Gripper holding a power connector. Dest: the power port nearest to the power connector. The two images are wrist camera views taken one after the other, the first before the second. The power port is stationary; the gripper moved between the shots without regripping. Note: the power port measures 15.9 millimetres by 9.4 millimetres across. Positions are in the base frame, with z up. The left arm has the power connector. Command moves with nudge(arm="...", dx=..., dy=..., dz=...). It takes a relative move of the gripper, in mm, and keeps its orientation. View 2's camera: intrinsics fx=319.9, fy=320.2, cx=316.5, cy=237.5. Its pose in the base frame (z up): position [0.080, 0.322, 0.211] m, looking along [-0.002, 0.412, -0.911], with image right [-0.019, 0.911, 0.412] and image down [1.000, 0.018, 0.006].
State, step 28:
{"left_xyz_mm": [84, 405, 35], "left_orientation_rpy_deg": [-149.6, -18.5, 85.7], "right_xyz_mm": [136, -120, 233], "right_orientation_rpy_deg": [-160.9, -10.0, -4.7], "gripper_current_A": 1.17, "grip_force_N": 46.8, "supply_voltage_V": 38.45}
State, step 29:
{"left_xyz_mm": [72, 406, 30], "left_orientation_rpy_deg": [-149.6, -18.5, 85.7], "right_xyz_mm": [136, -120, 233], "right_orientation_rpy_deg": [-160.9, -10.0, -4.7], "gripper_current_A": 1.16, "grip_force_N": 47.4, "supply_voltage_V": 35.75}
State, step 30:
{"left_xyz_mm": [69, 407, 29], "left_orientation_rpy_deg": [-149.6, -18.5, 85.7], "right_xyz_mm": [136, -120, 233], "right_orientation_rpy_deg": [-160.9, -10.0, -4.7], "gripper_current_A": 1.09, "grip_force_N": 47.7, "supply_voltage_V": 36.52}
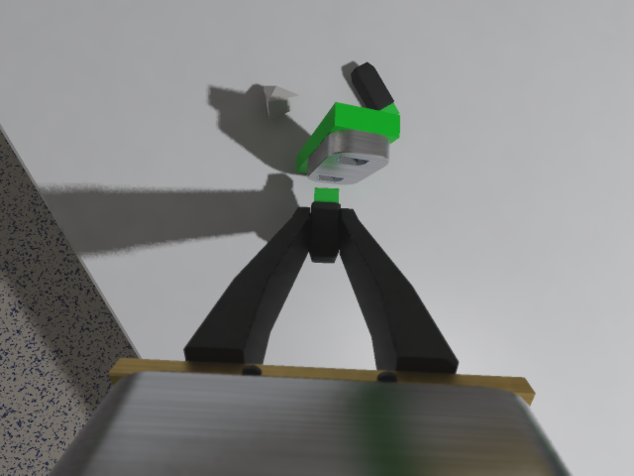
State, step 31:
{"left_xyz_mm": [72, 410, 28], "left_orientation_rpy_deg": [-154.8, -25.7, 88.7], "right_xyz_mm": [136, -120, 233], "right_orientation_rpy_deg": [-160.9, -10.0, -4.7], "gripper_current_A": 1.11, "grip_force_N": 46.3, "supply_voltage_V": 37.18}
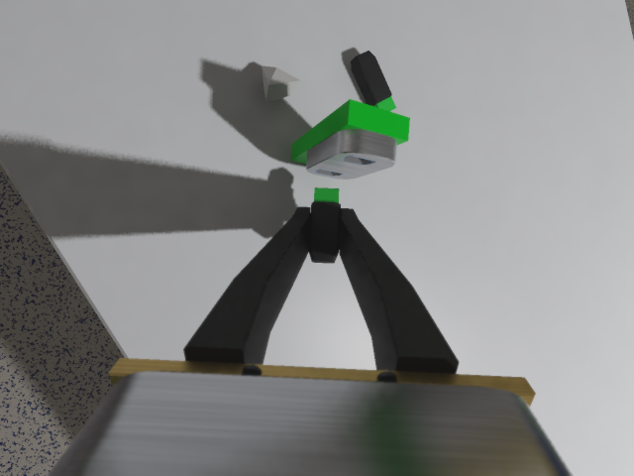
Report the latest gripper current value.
1.11 A

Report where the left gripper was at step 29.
[72, 406, 30]
